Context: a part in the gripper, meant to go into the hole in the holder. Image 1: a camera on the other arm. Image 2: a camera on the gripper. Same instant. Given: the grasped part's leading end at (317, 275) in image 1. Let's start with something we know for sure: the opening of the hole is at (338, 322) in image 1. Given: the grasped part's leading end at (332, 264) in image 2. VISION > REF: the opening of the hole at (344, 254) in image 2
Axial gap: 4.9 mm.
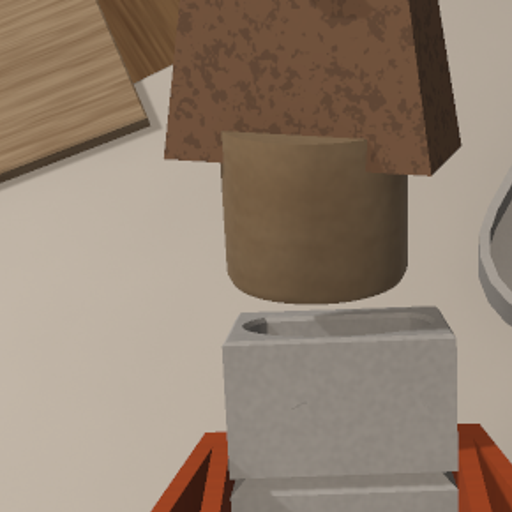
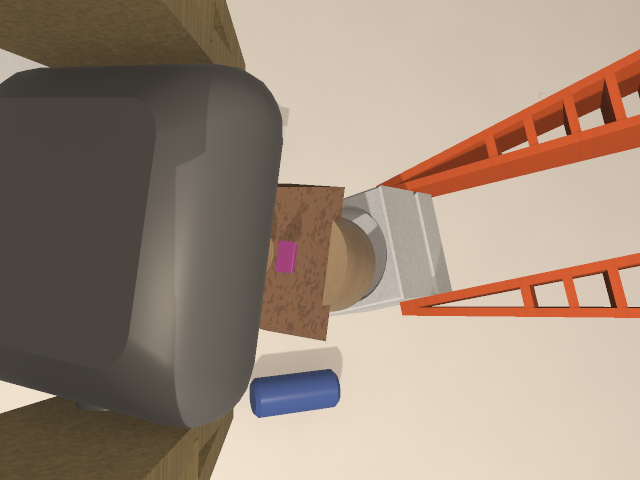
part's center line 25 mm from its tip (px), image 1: (309, 19)
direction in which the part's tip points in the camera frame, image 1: [0.02, 0.88, 0.48]
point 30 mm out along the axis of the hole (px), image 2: (241, 253)
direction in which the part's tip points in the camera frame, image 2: [0.41, 0.09, 0.91]
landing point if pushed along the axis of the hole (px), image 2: (346, 263)
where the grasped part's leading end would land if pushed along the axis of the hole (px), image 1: (319, 323)
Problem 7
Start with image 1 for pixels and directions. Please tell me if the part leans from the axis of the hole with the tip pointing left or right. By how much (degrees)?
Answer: left, 0.5°
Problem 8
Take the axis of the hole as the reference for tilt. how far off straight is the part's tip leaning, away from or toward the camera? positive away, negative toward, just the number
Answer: +13.0°
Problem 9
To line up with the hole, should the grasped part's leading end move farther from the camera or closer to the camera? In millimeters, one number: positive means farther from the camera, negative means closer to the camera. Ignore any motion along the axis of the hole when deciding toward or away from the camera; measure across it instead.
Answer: 0.1
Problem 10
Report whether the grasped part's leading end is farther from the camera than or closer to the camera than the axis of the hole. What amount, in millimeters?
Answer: closer, 0.1 mm
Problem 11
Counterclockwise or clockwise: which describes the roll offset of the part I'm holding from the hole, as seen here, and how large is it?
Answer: Clockwise, 18.8°.
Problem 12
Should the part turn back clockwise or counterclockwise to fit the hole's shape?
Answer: counterclockwise
